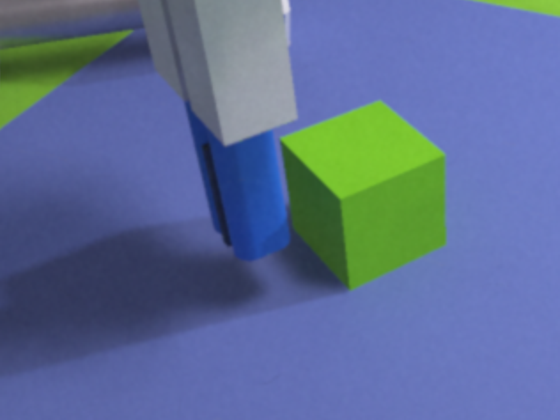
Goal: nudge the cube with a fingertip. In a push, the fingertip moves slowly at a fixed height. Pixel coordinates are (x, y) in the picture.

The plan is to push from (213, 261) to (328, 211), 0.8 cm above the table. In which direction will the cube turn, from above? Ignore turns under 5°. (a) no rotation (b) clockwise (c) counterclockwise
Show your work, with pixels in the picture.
In the picture, it goes mostly right.
The center of mass is at (365, 193). Projected to the push's height, it's at (367, 222).
The push's line passes above the center of mass.
Pushing right, above the center of mass, turns it clockwise.
Answer: b
